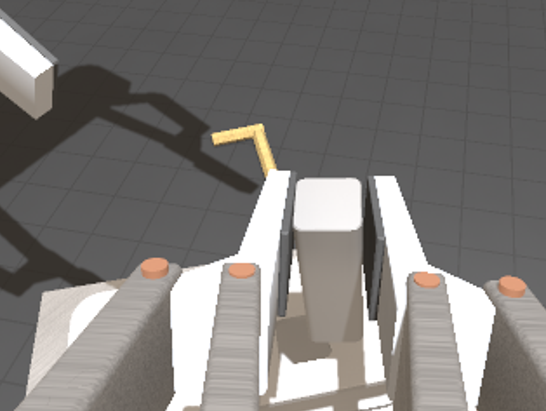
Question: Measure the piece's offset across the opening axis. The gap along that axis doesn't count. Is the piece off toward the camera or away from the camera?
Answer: toward the camera
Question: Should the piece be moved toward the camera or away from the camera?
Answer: away from the camera
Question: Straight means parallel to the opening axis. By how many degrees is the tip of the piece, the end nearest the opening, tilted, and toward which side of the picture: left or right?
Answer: 2° to the right
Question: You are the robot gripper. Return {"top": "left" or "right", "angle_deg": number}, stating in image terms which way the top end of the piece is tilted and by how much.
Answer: {"top": "left", "angle_deg": 2}
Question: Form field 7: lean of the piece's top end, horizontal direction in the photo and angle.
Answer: Left, 2°
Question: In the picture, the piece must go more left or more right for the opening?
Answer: More left
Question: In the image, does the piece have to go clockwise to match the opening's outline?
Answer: No.
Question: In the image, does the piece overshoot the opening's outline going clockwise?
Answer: Yes.
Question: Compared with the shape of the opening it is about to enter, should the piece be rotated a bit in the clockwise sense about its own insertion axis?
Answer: No
